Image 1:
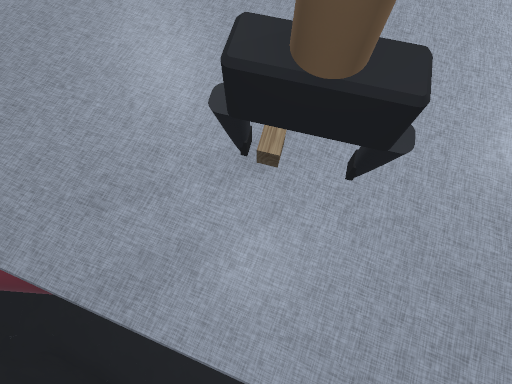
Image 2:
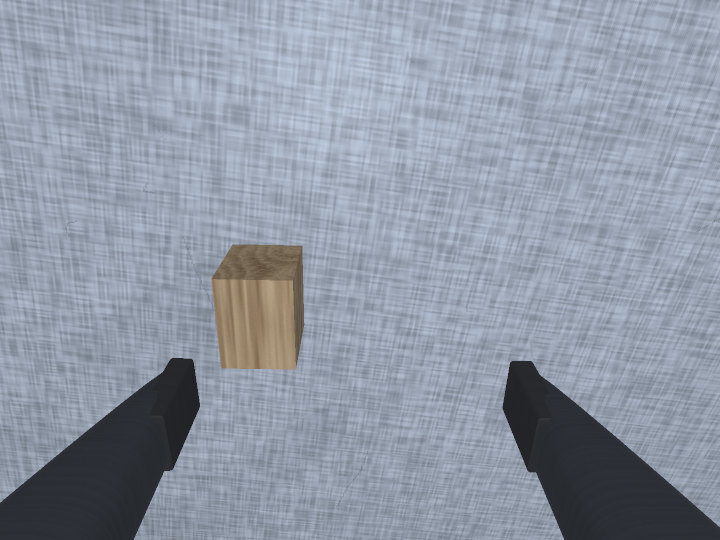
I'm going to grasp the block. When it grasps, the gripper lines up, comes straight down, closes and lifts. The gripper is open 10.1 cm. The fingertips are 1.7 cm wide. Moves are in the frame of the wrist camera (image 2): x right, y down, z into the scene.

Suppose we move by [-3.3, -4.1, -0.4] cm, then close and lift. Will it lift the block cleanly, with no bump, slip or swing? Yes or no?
Yes
